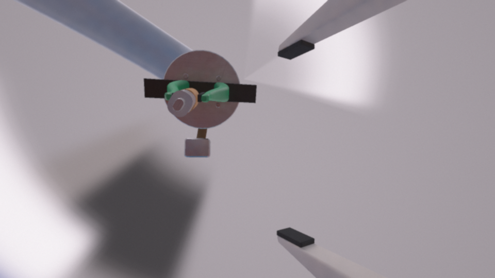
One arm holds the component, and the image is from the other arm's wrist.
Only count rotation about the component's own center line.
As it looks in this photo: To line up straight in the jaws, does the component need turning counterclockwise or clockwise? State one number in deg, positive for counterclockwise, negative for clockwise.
31
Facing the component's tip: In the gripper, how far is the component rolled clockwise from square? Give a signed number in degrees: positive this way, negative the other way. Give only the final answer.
31
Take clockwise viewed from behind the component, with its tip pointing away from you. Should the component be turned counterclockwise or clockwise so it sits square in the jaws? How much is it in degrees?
clockwise, 31 deg
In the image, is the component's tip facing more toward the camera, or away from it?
toward
